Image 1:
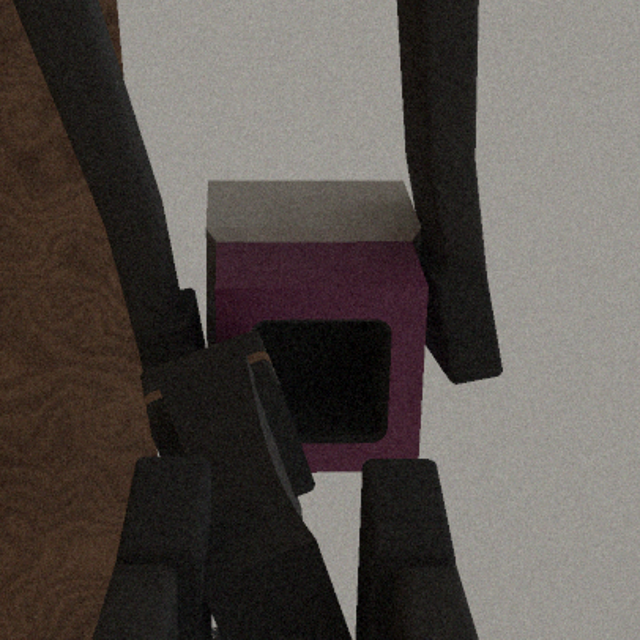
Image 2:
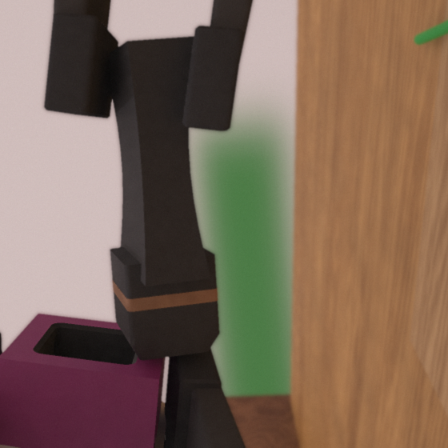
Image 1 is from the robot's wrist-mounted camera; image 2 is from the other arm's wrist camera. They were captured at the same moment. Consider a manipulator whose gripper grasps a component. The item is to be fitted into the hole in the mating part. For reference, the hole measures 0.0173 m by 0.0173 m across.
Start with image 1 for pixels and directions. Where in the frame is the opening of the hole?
(320, 382)
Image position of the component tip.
(213, 390)
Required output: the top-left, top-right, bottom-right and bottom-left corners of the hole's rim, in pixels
(256, 325), (386, 324), (381, 437), (255, 439)
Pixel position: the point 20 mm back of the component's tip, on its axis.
(237, 469)
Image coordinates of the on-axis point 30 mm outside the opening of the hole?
(338, 513)
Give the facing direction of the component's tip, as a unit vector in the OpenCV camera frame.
[-0.21, -0.31, 0.93]
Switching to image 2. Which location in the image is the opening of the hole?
(90, 341)
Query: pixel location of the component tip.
(166, 344)
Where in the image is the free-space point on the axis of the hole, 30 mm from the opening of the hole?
(102, 185)
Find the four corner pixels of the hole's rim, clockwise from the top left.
(56, 323), (140, 333), (131, 363), (35, 351)
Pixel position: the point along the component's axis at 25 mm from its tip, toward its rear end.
(156, 212)
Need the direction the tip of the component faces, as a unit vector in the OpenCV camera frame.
[0.09, 0.99, 0.14]
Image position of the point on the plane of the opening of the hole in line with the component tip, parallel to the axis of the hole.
(165, 350)
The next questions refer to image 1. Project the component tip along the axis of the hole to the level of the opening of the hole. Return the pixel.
(214, 386)
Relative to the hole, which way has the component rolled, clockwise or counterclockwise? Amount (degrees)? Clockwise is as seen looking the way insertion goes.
Counterclockwise, 18°
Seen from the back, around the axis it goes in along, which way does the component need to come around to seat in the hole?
Clockwise
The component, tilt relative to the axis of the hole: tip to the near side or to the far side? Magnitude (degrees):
Far side, 1°
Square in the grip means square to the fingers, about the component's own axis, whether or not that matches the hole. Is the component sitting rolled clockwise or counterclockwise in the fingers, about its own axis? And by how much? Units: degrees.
Counterclockwise, 18°
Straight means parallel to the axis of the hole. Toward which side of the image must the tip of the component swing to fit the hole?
Right
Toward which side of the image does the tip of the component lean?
Left
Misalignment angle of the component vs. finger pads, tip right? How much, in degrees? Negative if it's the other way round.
-11
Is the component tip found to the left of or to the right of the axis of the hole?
Left
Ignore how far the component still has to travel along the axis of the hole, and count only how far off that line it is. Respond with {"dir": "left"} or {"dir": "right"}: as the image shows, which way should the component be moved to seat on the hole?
{"dir": "right"}
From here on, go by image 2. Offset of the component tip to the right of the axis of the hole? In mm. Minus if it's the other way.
14
